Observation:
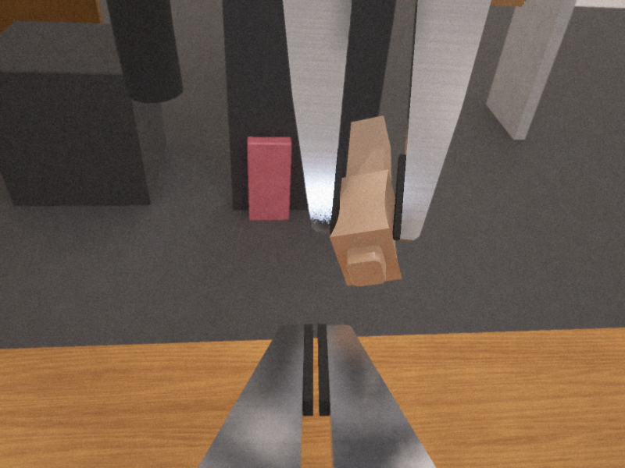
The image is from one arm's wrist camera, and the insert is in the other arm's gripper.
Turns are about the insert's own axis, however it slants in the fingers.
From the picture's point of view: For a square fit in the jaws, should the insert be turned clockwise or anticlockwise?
clockwise
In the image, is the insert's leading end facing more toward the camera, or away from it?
toward
